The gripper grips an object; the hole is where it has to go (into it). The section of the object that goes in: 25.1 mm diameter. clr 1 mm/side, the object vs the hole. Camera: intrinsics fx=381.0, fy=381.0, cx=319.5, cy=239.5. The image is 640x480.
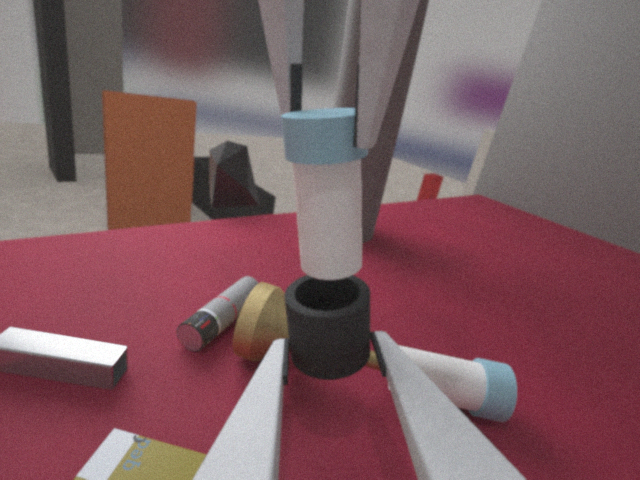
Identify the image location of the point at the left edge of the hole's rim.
x=294, y=293
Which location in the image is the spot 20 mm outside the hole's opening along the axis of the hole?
x=324, y=247
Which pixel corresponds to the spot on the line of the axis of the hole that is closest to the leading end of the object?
x=326, y=273
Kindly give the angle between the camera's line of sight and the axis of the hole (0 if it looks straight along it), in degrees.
58.0
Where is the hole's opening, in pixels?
x=327, y=291
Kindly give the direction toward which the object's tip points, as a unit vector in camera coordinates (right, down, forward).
[0.05, 0.91, 0.41]
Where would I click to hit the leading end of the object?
x=331, y=266
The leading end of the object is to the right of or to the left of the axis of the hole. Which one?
Right
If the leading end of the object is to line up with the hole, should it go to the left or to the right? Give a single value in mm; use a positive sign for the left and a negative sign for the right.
2.4
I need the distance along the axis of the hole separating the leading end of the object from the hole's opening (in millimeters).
8.6
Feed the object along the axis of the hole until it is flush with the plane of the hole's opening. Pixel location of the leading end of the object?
x=332, y=284
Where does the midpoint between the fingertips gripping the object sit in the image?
x=325, y=140
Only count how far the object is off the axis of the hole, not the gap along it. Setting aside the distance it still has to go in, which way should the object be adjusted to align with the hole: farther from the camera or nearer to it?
Nearer
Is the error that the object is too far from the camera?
Yes
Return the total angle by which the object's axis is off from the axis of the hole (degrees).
0.0
